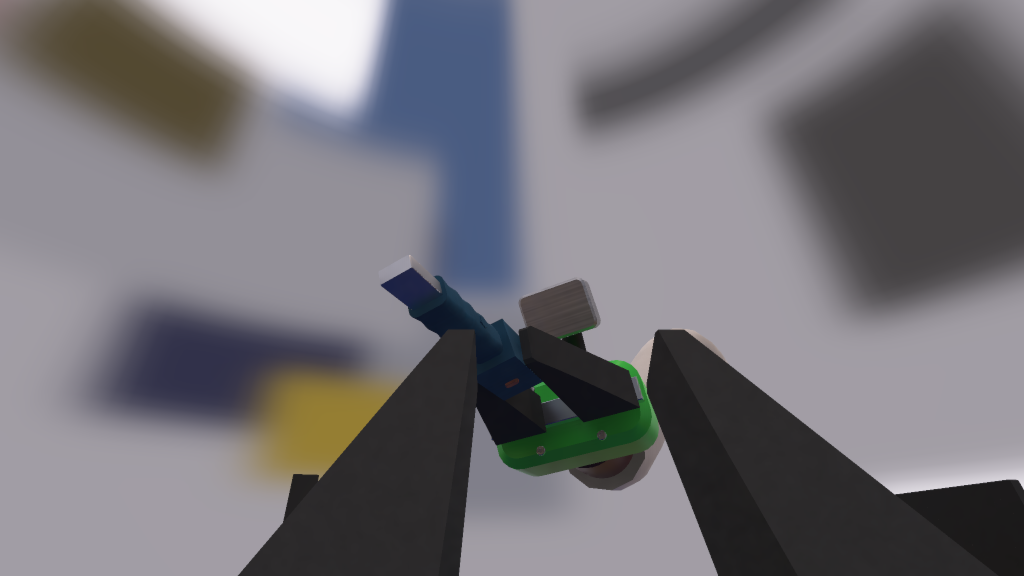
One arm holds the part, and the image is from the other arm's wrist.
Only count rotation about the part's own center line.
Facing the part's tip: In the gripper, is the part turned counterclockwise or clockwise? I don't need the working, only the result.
Counterclockwise
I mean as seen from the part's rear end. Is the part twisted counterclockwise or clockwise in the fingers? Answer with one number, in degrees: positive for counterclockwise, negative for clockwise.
-10
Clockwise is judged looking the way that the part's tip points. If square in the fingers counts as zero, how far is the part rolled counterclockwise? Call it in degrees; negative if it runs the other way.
-10
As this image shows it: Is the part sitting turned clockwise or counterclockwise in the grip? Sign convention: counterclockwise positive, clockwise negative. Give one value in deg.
10
